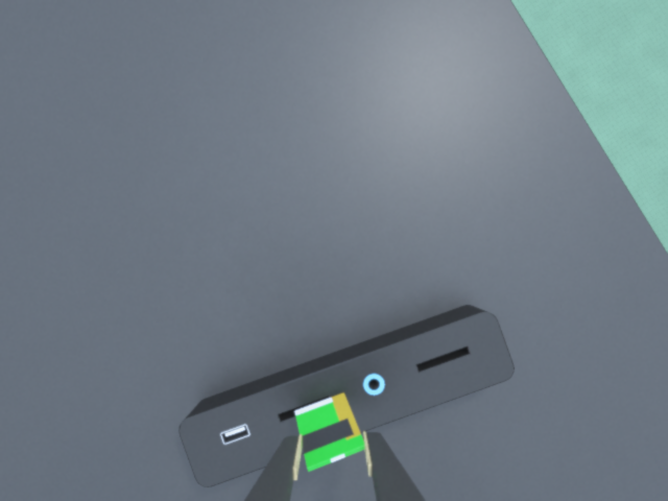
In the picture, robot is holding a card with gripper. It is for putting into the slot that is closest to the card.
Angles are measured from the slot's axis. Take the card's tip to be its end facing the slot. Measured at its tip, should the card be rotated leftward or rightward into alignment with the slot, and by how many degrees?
Rightward, 16.2°

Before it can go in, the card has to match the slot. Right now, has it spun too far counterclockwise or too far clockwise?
clockwise

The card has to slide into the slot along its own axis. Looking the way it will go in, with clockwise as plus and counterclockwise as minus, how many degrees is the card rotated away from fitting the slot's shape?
+3.9°

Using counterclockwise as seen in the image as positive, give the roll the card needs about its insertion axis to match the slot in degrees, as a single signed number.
3.9

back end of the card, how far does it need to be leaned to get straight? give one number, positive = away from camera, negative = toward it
-16.6°

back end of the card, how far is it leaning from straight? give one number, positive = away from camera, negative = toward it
+16.6°

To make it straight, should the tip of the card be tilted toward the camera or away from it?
The tip should be tilted 16.6° away from the camera.

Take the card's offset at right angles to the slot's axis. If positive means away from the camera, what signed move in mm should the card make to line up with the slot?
+5.0 mm

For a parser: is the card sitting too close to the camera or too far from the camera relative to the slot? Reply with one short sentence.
It is too close to the camera.

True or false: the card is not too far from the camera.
True

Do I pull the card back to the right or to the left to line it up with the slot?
left

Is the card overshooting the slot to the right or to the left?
right

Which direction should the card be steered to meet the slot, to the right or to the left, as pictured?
It should be steered to the left.

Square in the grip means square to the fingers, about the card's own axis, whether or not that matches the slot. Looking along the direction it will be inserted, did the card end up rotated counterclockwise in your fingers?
Yes

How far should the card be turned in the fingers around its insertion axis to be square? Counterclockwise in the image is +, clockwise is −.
-11.0°
